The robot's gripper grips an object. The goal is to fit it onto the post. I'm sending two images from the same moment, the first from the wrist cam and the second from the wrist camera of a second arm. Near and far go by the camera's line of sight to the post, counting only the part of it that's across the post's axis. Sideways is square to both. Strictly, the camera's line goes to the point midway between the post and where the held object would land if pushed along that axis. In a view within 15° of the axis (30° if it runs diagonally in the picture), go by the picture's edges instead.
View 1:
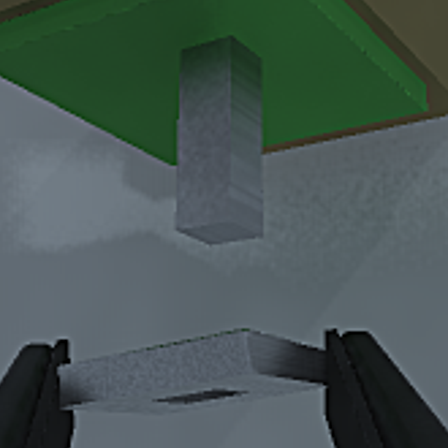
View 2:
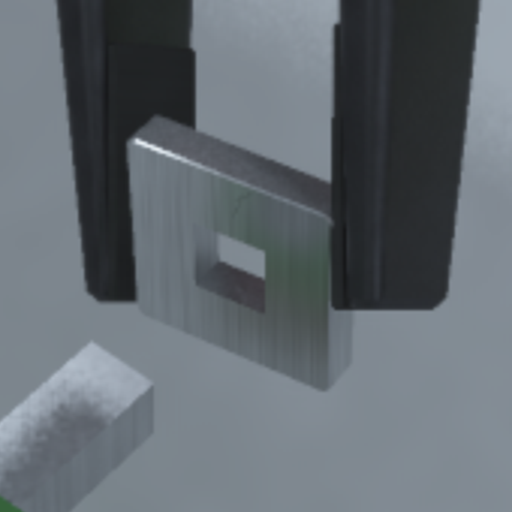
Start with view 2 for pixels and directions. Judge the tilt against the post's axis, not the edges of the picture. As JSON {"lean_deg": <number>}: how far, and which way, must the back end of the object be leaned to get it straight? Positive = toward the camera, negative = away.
{"lean_deg": 7}

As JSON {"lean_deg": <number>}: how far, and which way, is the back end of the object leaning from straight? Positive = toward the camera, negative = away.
{"lean_deg": -7}

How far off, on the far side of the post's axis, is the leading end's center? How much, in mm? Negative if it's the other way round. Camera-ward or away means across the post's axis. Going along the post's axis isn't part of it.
-5

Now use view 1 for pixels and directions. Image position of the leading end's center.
[196, 357]

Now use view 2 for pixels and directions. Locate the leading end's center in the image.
[229, 268]

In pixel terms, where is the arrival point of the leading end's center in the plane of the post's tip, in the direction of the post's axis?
[125, 362]

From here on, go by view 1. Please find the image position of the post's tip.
[219, 233]

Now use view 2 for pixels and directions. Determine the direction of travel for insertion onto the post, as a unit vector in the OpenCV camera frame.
[-0.59, 0.59, -0.55]

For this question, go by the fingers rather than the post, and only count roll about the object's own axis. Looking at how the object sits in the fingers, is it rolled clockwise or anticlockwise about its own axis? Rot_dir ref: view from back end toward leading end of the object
Anticlockwise

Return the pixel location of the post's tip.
[122, 387]

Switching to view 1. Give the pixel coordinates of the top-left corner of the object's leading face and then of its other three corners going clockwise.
[51, 366], [247, 327], [326, 348], [157, 380]

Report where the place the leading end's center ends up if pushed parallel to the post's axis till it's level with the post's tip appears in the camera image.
[199, 225]

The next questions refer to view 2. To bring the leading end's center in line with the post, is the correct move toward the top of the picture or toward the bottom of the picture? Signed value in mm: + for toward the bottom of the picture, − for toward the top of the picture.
2

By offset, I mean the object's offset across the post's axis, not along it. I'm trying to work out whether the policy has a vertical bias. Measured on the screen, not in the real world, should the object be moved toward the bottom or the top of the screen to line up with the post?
Bottom

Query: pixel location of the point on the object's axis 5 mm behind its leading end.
[250, 246]

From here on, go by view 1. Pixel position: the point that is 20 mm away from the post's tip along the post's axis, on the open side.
[217, 365]

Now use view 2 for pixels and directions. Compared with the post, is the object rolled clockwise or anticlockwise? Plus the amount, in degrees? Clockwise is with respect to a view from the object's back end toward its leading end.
Clockwise, 6°

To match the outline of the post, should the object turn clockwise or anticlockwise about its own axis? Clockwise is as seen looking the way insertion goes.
Anticlockwise

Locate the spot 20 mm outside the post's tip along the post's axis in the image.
[228, 291]

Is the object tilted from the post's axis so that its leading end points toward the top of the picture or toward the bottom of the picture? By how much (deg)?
Down, 3°
